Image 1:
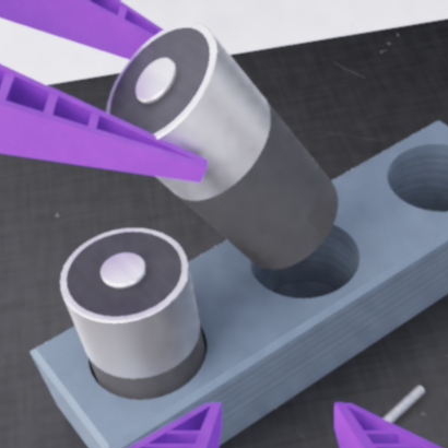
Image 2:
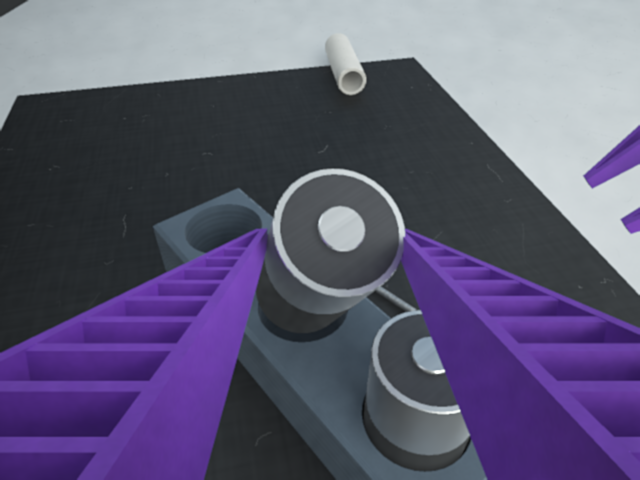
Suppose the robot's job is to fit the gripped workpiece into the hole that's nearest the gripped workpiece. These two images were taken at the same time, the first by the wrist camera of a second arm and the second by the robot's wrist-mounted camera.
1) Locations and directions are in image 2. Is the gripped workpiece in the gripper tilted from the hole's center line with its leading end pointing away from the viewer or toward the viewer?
away
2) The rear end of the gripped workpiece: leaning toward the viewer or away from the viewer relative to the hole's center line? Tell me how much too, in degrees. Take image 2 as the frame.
toward, 29°
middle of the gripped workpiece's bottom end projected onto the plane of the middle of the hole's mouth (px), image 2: (302, 314)
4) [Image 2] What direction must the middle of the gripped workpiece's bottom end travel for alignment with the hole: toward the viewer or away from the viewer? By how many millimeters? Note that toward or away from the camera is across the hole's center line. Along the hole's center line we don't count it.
away, 4 mm
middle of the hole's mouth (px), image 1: (304, 257)
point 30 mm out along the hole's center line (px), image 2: (301, 248)
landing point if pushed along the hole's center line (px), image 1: (290, 257)
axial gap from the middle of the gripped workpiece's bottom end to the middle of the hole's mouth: 15 mm
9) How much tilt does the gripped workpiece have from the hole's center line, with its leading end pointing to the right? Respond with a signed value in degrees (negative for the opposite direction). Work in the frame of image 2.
-10
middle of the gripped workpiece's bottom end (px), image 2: (301, 286)
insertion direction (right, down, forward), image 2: [0.00, 0.74, 0.67]
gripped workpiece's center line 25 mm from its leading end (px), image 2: (314, 268)
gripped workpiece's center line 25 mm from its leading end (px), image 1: (242, 171)
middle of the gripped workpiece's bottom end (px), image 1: (289, 219)
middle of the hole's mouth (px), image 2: (303, 305)
